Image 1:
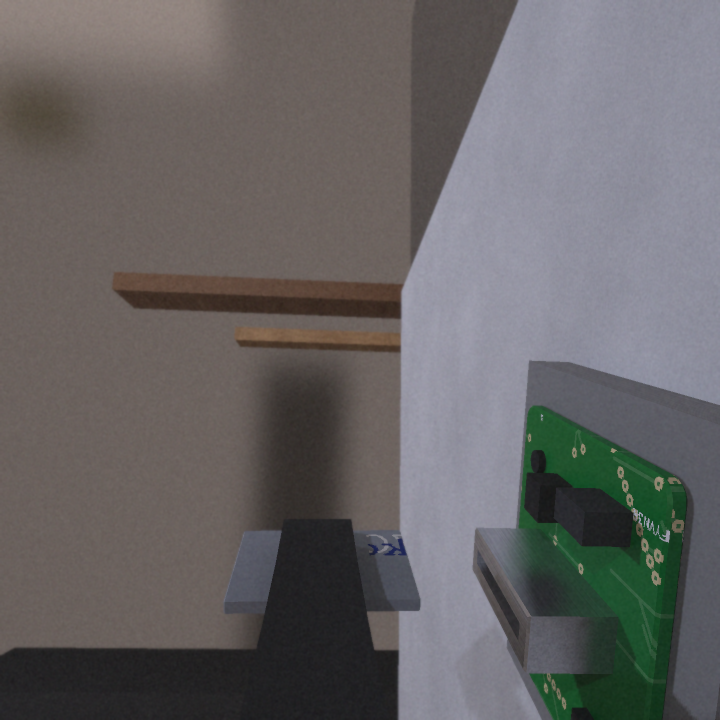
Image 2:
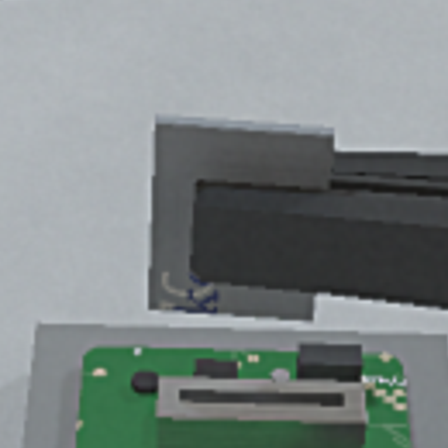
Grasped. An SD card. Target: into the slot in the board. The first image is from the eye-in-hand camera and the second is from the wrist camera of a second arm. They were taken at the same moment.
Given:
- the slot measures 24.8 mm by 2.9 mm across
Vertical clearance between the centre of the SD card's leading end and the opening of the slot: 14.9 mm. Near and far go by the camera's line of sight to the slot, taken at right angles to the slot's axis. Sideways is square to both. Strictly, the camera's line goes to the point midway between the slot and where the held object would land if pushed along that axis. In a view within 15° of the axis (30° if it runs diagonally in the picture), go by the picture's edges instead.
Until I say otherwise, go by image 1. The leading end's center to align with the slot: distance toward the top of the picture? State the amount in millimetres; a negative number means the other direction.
-3.8
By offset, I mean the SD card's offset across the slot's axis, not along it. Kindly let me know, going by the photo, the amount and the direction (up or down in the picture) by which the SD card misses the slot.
Up, 3.8 mm
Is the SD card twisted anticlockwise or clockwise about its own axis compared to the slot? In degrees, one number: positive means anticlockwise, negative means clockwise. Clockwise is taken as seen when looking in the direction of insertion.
-2.6
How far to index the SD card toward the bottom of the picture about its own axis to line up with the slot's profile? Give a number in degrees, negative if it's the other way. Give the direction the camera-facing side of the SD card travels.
-2.6
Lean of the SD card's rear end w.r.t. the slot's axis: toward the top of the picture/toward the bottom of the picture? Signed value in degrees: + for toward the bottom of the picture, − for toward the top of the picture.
1.3
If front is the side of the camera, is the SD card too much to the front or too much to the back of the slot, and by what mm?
Too much to the back, 3.9 mm.
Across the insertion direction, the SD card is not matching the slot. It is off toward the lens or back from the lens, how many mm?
Back from the lens, 3.9 mm.
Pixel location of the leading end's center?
(409, 565)
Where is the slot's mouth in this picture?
(495, 589)
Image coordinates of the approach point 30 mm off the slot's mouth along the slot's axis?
(327, 587)
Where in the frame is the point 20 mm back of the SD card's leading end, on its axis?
(301, 566)
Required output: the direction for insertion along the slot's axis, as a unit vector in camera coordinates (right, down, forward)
[1.00, 0.03, 0.05]
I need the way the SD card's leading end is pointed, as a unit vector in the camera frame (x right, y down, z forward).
[1.00, 0.02, 0.07]
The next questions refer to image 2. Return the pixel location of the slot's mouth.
(261, 397)
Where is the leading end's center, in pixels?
(230, 312)
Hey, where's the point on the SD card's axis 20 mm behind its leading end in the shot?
(239, 198)
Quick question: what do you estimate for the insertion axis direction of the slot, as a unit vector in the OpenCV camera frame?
[-0.02, 0.72, 0.70]
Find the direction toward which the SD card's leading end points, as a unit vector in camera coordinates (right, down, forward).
[-0.05, 0.71, 0.71]
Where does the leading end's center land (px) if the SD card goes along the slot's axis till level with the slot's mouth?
(226, 390)
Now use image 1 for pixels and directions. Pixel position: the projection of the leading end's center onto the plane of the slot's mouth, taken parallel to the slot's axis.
(487, 567)
